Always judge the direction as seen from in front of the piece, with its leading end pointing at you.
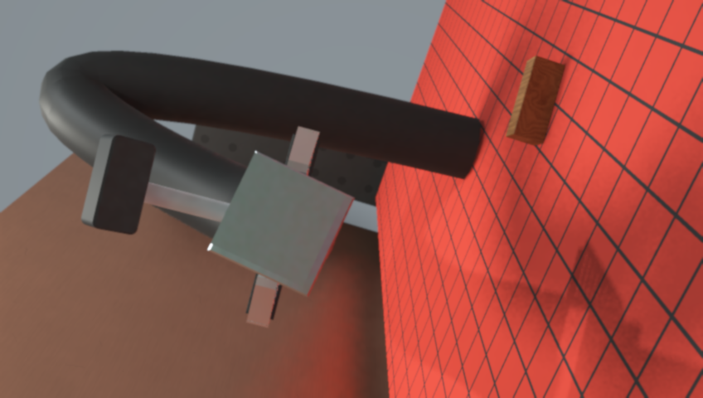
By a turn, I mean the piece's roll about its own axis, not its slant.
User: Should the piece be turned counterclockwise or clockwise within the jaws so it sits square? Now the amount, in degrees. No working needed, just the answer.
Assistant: counterclockwise, 11°

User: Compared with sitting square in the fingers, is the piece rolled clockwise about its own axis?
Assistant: yes
